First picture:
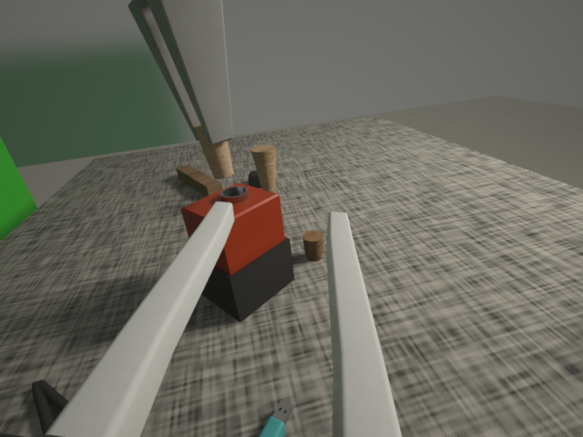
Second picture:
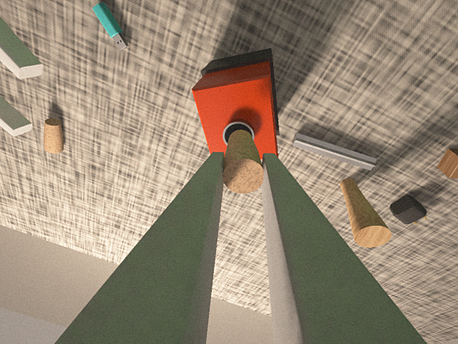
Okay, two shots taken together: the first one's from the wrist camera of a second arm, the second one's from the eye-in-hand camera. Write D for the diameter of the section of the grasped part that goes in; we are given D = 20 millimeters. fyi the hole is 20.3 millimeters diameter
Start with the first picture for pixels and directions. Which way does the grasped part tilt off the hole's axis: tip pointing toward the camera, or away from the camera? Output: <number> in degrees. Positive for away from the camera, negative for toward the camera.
-5

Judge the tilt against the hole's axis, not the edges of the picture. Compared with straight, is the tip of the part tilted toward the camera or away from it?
The tip is tilted 5° toward the camera.

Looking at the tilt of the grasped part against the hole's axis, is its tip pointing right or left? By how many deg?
5° right

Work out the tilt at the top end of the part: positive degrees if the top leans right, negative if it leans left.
-5°

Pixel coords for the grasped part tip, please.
(224, 175)

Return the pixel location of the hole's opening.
(233, 191)

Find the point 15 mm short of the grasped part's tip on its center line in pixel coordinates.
(218, 157)

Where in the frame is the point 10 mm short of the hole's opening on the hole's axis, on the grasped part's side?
(231, 180)

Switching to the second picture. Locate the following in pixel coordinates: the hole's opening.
(238, 136)

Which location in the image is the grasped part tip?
(240, 141)

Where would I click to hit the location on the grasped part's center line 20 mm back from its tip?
(241, 155)

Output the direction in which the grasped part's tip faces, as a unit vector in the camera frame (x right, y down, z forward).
[0.01, -0.54, 0.84]

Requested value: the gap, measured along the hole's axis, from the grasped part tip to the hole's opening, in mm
14.9

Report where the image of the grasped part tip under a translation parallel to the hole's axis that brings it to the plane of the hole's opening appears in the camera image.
(242, 131)

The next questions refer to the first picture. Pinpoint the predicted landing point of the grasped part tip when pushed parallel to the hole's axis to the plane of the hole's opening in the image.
(227, 192)
